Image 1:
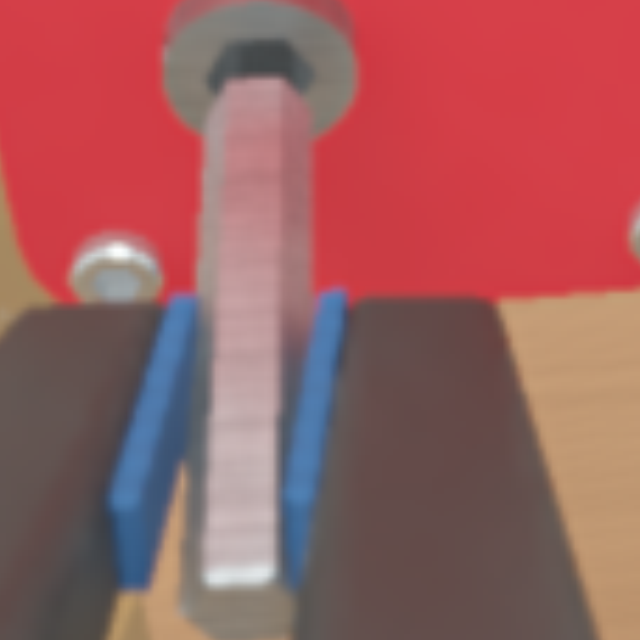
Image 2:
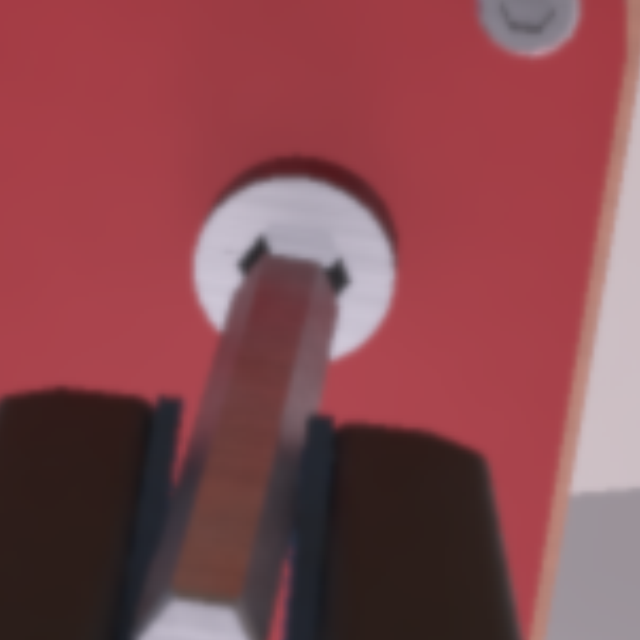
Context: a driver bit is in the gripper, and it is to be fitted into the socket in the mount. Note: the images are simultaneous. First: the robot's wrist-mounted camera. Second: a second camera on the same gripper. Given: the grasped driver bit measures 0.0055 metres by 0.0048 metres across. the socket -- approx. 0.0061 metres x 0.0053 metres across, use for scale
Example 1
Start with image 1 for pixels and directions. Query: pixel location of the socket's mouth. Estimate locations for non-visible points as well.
[260, 77]

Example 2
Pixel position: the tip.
[259, 110]

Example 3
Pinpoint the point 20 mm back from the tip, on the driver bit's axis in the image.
[251, 399]

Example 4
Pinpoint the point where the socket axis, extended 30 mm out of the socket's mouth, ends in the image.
[251, 530]

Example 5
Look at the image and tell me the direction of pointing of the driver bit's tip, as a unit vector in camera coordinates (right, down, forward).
[-0.08, -0.59, 0.80]

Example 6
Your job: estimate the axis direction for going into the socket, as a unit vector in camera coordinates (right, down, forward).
[-0.09, -0.59, 0.80]

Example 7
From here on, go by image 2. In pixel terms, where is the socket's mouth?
[293, 272]

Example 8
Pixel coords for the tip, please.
[287, 296]

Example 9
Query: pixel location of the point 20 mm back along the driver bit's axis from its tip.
[235, 501]

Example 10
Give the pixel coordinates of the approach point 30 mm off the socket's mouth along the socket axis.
[207, 592]

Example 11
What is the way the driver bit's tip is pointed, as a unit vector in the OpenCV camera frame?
[0.05, -0.21, 0.98]

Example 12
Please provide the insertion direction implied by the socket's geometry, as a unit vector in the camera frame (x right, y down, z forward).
[0.05, -0.21, 0.98]

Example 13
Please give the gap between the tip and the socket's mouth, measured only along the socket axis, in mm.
2.7

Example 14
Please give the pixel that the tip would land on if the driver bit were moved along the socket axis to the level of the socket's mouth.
[293, 273]

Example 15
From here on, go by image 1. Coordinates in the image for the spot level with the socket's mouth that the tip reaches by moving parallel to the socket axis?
[260, 77]

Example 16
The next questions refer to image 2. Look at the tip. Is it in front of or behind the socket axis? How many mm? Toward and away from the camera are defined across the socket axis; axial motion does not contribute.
0.0 mm

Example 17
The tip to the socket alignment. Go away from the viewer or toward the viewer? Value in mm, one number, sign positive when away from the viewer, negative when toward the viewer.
0.0
